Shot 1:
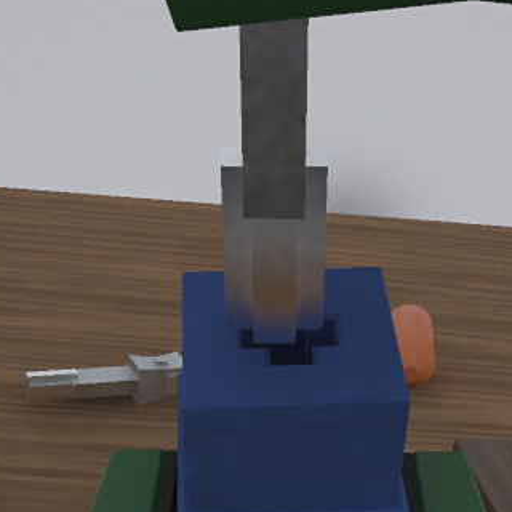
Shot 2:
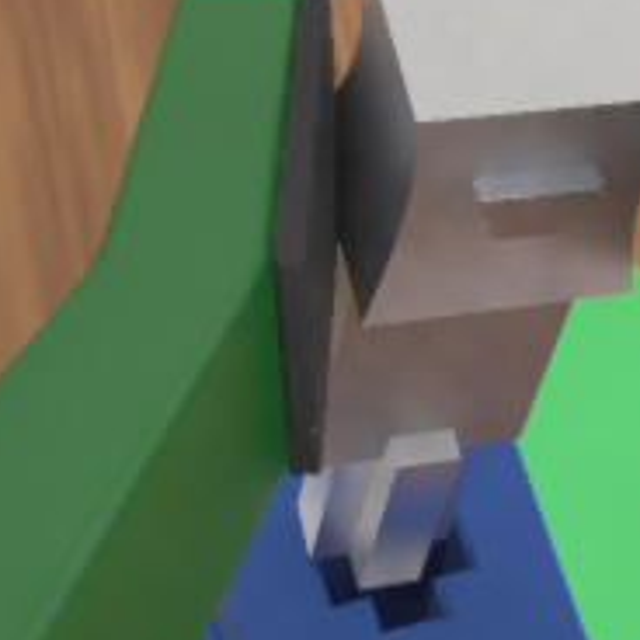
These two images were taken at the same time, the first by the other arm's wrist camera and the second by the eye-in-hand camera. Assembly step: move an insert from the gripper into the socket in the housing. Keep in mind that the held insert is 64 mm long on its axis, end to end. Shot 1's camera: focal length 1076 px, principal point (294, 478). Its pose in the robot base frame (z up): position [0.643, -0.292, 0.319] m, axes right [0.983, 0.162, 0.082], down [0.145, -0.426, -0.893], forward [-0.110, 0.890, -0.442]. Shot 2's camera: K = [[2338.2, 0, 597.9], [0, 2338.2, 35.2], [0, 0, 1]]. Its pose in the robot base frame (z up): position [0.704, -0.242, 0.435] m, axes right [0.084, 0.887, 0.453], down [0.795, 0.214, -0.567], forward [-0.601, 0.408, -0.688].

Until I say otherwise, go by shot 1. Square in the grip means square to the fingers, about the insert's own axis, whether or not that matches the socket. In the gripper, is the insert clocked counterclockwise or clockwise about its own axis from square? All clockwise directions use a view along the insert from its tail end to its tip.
Counterclockwise
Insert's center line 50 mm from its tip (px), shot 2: (490, 142)
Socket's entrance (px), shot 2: (392, 556)
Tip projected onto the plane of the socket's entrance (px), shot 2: (370, 539)
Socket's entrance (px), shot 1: (289, 330)
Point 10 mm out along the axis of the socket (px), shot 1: (290, 259)
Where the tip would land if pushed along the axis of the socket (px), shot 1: (274, 337)

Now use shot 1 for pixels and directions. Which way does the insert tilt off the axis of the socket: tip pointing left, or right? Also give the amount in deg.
Right, 1°
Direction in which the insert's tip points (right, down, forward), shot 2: [-0.22, 0.63, 0.75]

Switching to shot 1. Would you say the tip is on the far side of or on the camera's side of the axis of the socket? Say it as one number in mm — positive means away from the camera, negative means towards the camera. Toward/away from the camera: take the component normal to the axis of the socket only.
-1.4

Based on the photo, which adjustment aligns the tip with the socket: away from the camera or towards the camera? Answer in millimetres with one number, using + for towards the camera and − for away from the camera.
-1.4
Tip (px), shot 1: (274, 318)

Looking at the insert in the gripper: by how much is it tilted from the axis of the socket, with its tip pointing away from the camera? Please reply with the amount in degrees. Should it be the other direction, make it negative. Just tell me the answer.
-6
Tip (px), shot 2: (371, 523)
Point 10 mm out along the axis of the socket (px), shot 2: (398, 498)

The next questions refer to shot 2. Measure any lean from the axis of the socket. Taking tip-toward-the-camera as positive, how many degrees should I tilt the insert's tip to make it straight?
-2 degrees

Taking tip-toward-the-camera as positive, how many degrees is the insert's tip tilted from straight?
2 degrees
